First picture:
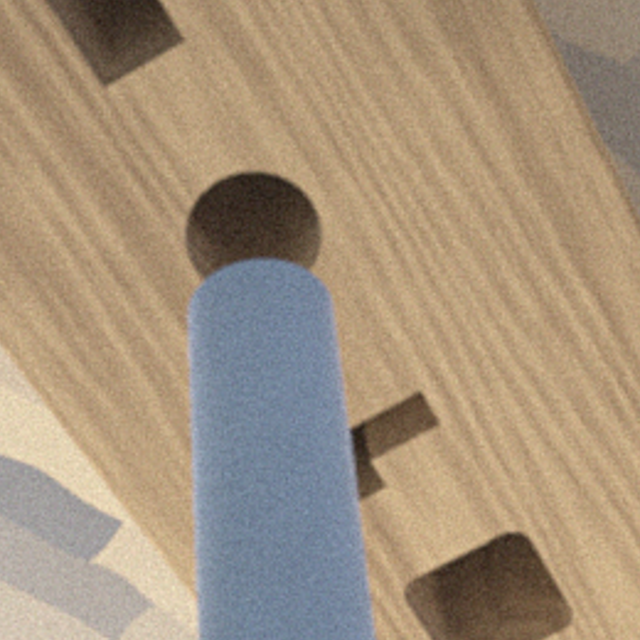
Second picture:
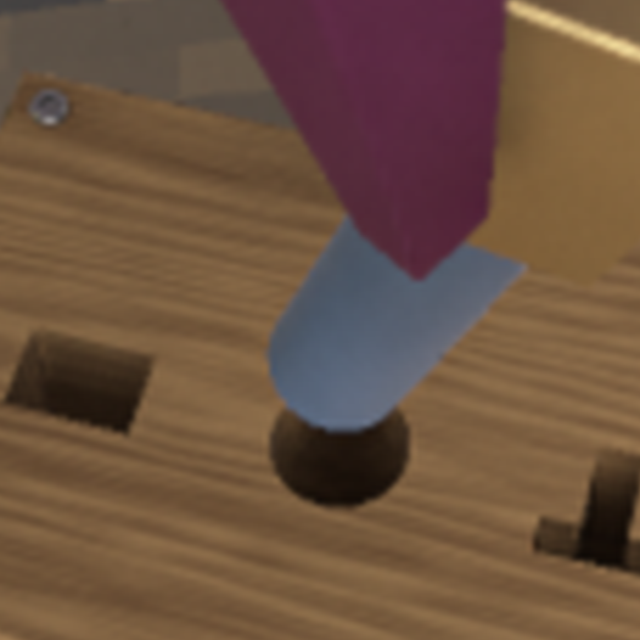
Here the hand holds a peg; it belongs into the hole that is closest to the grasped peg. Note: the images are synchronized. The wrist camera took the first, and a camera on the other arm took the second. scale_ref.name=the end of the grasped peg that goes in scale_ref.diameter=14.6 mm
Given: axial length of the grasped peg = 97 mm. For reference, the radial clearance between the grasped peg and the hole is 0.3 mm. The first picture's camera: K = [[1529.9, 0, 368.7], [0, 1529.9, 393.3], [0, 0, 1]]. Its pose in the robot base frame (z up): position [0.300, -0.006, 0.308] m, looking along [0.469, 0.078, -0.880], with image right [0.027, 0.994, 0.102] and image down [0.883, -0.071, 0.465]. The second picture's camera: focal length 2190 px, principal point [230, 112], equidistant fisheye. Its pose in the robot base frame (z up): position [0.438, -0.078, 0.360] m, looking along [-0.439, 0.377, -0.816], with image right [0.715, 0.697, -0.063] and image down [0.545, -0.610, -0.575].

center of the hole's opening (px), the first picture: [253, 236]
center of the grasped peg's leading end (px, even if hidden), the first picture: [260, 301]
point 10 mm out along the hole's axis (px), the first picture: [257, 271]
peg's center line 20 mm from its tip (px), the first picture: [271, 449]
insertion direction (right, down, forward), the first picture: [-0.10, -0.46, 0.88]
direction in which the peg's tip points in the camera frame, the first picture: [-0.10, -0.72, 0.69]
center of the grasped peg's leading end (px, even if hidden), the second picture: [335, 364]
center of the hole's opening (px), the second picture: [340, 444]
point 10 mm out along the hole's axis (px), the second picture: [338, 400]
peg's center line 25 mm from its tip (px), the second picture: [394, 290]
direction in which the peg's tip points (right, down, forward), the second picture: [-0.16, 0.37, 0.91]
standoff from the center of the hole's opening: 17.8 mm
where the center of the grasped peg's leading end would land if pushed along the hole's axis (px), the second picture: [339, 443]
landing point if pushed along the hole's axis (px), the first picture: [253, 235]
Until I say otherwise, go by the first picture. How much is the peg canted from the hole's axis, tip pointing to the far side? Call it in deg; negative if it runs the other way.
-18
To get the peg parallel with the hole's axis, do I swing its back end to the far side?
no
